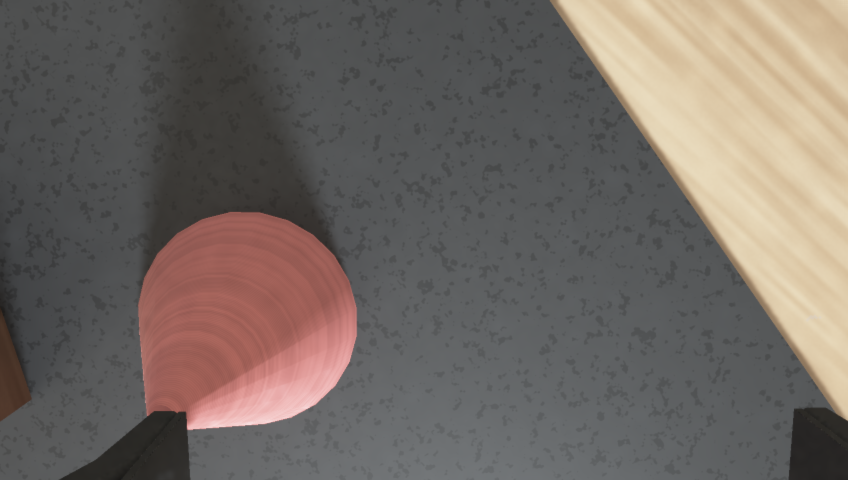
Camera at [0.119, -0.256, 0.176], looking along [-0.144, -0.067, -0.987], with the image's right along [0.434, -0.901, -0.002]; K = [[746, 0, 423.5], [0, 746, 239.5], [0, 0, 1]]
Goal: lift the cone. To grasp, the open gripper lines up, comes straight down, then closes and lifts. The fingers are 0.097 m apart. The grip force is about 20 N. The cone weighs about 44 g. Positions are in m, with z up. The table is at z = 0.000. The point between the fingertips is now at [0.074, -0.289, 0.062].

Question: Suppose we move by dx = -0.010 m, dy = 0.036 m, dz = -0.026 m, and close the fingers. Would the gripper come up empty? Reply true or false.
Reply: false

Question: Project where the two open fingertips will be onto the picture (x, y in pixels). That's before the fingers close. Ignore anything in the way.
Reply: [39, 367] and [536, 364]

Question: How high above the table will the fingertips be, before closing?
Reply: 0.036 m

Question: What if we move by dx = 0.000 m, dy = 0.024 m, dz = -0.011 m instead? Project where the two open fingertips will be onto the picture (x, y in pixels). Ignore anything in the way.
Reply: [83, 376] and [639, 373]
